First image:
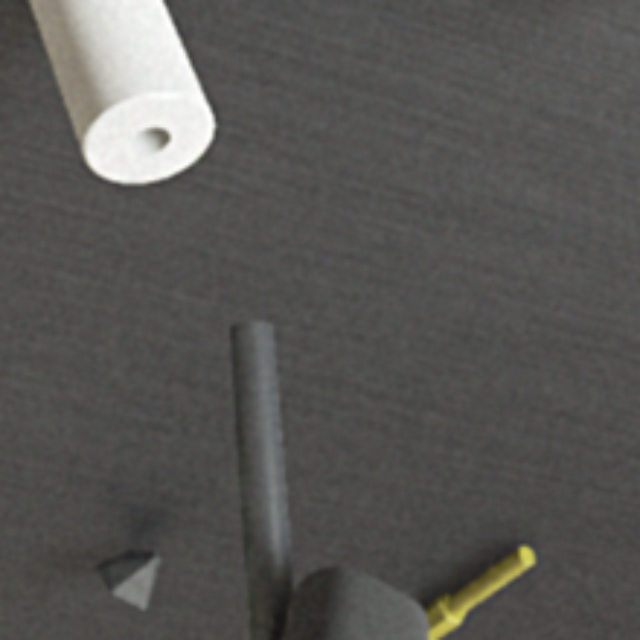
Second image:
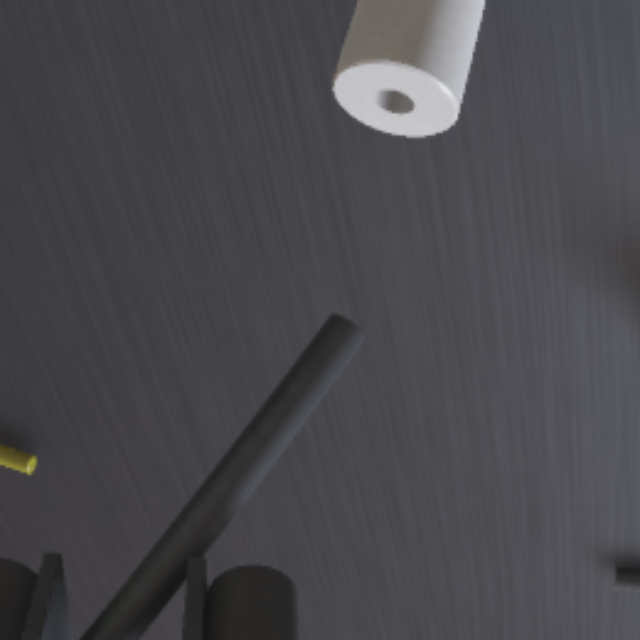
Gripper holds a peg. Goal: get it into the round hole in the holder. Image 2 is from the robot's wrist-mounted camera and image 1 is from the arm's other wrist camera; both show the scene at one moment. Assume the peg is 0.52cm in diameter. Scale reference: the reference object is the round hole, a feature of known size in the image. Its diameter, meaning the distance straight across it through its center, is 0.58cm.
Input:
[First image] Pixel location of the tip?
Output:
(251, 328)
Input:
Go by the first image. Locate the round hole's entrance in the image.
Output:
(150, 141)
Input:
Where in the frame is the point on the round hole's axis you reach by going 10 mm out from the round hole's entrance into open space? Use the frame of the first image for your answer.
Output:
(173, 198)
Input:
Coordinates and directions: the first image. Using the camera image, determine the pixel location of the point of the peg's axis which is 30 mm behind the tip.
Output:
(269, 585)
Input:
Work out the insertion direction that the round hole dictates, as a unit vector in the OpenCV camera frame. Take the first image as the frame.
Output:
[-0.41, -0.80, 0.44]
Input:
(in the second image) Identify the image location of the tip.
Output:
(346, 328)
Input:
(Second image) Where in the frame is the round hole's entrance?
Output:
(394, 101)
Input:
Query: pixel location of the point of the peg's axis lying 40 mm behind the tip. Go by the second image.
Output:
(146, 592)
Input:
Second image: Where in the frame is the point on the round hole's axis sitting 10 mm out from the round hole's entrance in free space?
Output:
(375, 164)
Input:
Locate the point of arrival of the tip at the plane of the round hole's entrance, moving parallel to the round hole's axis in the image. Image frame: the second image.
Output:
(408, 113)
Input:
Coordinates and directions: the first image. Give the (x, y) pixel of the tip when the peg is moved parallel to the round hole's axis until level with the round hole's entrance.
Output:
(172, 134)
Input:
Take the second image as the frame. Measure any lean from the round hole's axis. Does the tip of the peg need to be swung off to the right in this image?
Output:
No.
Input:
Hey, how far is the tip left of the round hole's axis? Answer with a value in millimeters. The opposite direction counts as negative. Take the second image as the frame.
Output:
-2.3
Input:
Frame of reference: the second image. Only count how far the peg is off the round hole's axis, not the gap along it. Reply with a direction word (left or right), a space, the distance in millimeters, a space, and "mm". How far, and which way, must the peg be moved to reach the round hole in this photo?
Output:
left 2.3 mm
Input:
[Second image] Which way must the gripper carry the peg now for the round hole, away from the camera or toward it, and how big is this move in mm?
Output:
Toward the camera, 2.0 mm.
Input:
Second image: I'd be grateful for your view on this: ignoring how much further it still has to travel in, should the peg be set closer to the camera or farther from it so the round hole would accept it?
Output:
closer
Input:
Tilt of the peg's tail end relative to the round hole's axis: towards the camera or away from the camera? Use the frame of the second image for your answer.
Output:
towards
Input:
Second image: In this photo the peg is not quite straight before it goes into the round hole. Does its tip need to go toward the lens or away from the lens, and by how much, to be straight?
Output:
Toward the lens, 5°
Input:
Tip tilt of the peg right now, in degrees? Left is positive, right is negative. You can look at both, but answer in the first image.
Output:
-17°
